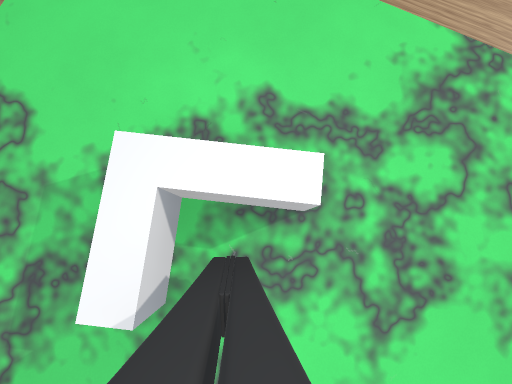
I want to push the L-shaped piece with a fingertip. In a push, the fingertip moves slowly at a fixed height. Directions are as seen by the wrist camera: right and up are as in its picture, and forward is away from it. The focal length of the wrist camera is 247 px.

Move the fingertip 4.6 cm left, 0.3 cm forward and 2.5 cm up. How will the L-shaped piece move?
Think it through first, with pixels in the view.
The push goes from (231, 274) to (126, 214).
In the view, it goes mostly left.
The center of mass is at (190, 203).
The push's line passes below the center of mass.
Pushing left, below the center of mass, turns it clockwise.
Answer: It slides, and turns clockwise by about 30° (seen from above).
